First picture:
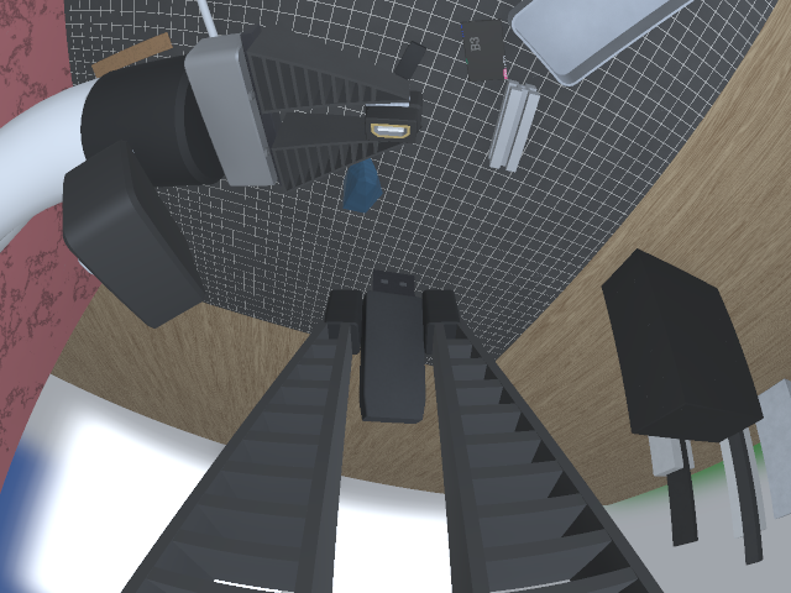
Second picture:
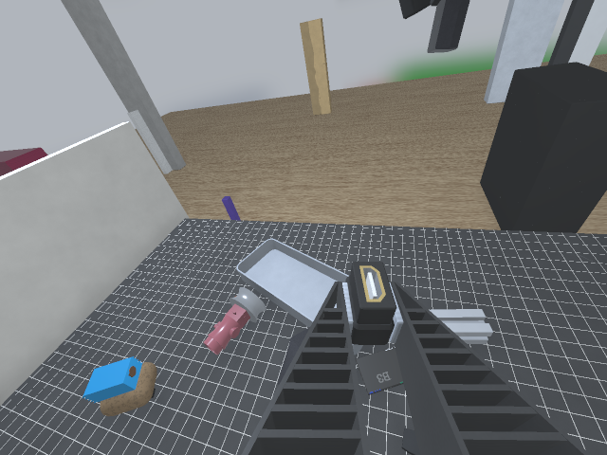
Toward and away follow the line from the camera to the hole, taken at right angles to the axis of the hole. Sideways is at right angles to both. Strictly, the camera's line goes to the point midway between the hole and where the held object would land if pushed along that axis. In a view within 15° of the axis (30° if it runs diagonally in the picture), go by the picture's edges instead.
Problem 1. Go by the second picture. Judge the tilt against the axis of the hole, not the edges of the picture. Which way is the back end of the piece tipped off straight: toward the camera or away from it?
The back end is tipped away from the camera.
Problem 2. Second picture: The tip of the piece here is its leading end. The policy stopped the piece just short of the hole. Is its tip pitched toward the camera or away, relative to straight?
Its tip is pitched toward the camera.
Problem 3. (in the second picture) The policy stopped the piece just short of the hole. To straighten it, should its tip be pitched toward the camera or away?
Its tip should be pitched away from the camera.
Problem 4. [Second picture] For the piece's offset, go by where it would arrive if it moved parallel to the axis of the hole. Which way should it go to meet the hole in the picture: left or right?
Left
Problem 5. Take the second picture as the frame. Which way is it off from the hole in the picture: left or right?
Right
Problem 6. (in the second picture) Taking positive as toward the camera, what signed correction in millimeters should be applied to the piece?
+9.9 mm
